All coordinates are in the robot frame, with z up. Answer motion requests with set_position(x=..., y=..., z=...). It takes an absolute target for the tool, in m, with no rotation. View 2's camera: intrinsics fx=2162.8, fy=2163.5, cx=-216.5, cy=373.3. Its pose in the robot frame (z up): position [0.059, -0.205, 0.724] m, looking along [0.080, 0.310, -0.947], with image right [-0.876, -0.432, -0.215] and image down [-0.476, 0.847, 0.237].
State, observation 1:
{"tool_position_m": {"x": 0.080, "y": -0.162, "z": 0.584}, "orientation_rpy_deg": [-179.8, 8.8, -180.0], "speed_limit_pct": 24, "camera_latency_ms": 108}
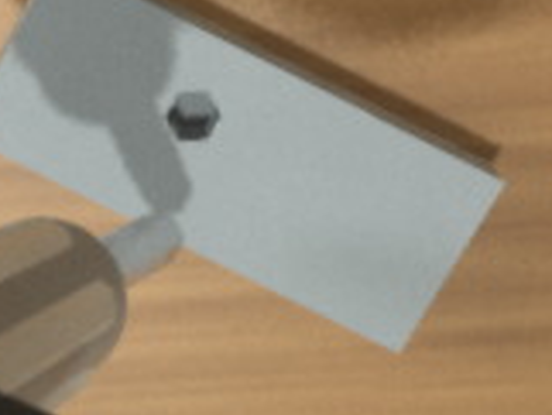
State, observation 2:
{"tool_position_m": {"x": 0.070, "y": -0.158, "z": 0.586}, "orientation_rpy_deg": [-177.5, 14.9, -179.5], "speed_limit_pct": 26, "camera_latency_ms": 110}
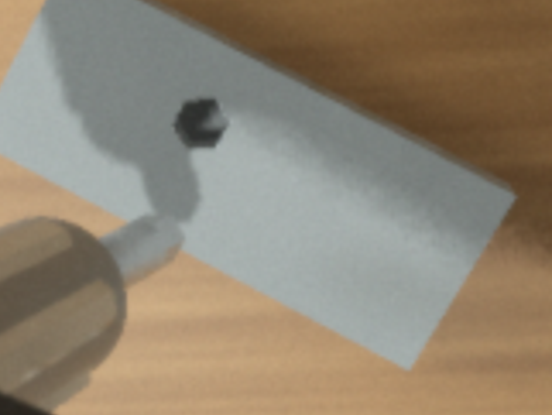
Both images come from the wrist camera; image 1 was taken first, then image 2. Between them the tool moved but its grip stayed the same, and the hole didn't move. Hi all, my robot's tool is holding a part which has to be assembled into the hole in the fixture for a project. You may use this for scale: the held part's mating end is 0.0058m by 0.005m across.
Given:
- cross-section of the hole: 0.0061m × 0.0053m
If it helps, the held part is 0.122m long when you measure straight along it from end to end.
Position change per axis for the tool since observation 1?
{"x": -0.010, "y": 0.004, "z": 0.002}

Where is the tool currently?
{"x": 0.070, "y": -0.158, "z": 0.586}
